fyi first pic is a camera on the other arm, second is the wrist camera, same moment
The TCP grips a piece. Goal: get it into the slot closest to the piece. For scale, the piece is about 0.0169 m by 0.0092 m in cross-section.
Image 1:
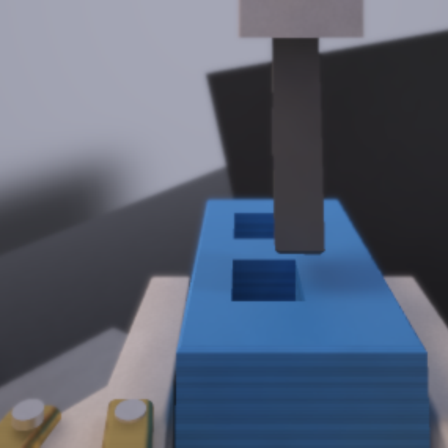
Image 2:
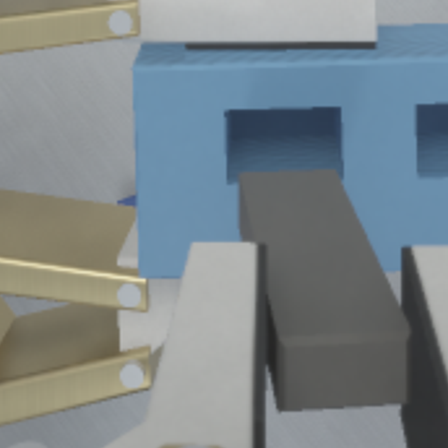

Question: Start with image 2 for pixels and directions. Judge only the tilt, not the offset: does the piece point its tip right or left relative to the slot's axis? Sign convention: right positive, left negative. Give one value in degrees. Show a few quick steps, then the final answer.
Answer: Tip at (286, 195)
50 mm back along its center line: (343, 365)
If it were straight, that would be at (296, 369)
The difference has a component of 47.5 px right
At about 8.0 px/mm, that's 47.5 / 8.0 = 5.9 mm
Its rear end leans asin(5.9 / 50) = 7° that way, so its tip points left
Final answer: -7
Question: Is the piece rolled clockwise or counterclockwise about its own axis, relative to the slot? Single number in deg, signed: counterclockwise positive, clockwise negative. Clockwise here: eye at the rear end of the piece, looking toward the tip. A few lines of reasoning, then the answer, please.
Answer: Across its tip, its midline runs from (242, 197) to (329, 193)
Matched to the slot, that would run from (242, 199) to (329, 192)
So it's rolled about 2° clockwise
Final answer: -2
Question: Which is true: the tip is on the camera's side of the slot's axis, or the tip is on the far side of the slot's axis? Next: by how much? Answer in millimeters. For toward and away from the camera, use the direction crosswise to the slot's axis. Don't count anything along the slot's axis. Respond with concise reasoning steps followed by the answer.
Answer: Image 2: tip at (286, 195), slot at (284, 145)
Image 1: tip at (297, 245), slot at (265, 278)
Let g be the gap along the axis, d the offset away from image 2's camera, and s the offset to the right in image 2
s ≈ -0.1 mm
In image 2 it looks 8.1 mm out along the axis: 0.36 g + 0.93 d = 8.1
In image 1 it looks 5.9 mm out along the axis: 0.94 g + 0.02 d + 0.35 s = 5.9
Solving: g = 6.2 mm, d = 6.3 mm
Final answer: Far side, 6.3 mm
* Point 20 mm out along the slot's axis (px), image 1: (265, 173)
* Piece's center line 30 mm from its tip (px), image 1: (294, 89)
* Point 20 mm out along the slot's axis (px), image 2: (286, 193)
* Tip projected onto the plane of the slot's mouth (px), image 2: (285, 180)
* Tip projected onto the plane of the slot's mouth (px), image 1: (298, 278)
